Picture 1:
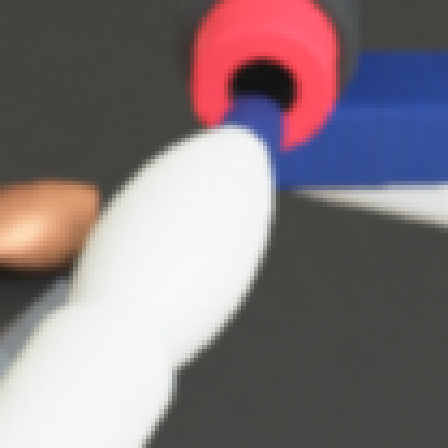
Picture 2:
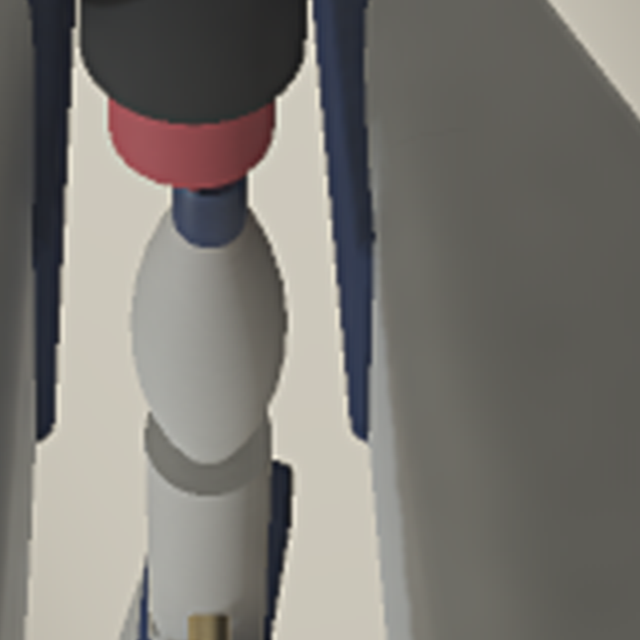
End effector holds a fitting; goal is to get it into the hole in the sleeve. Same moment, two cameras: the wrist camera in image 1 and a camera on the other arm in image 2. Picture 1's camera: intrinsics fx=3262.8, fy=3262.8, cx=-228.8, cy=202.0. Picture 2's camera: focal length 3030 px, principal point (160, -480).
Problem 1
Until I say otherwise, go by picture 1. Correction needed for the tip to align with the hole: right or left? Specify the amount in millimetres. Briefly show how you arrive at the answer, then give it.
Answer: Tip at (256, 124), hole at (262, 90)
Gap along the axis ≈ 3.1 mm
Pushed straight in, it lands at (257, 104)
Its miss has a component of 3.7 px left
Scale that way ≈ 15.82 px/mm
Offset = 3.7 / 15.82 = 0.2 mm
So: 0.2 mm right
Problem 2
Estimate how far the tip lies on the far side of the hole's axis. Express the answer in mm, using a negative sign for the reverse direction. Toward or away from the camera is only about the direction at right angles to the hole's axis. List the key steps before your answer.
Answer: Picture 1: tip at (256, 124), hole at (262, 90)
Picture 2: tip at (209, 165), hole at (191, 129)
Let g be the gap along the axis, d the offset away from picture 1's camera, and s the offset to the right in picture 1
s ≈ -0.2 mm
In picture 1 it looks 2.2 mm out along the axis: 0.41 g + 0.91 d = 2.2
In picture 2 it looks 1.9 mm out along the axis: 0.67 g + 0.01 d + 0.74 s = 1.9
Solving: g = 3.0 mm, d = 1.0 mm
So: 1.0
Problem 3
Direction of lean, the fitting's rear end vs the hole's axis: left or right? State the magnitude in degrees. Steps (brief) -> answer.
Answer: Tip at (256, 124)
30 mm back along its center line: (121, 335)
If it were straight, that would be at (238, 349)
The difference has a component of 117.1 px left
At about 18.25 px/mm, that's 117.1 / 18.25 = 6.4 mm
Its rear end leans asin(6.4 / 30) = 12° that way, so its tip points right
So: 12° left
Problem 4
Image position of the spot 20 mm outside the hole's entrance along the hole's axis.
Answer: (251, 228)
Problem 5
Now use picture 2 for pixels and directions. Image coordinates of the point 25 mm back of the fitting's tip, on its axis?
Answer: (208, 369)
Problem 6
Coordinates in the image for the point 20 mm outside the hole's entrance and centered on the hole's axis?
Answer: (189, 366)
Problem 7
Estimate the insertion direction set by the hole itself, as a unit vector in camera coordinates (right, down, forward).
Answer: [0.00, -0.80, -0.60]
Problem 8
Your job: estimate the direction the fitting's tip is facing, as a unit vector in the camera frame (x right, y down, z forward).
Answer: [-0.01, -0.66, -0.75]
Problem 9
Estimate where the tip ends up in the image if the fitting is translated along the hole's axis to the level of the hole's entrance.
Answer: (210, 126)
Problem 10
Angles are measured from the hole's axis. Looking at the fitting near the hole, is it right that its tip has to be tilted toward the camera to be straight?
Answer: No
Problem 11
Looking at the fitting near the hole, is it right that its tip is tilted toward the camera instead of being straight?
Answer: Yes
